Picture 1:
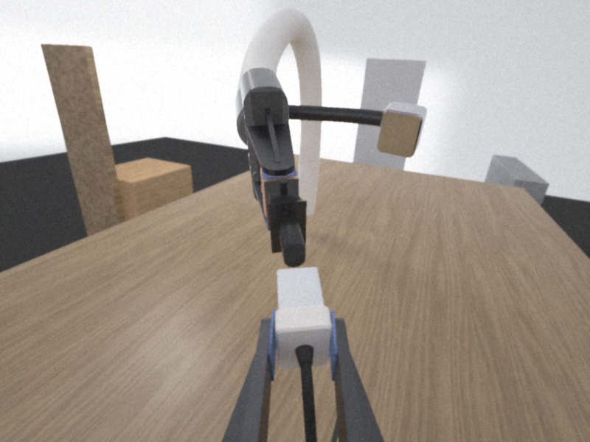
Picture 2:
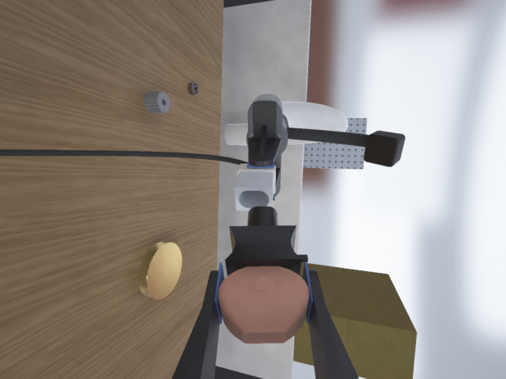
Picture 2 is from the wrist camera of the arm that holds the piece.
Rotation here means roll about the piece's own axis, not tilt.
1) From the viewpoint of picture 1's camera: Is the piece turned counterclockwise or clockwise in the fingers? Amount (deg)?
0°
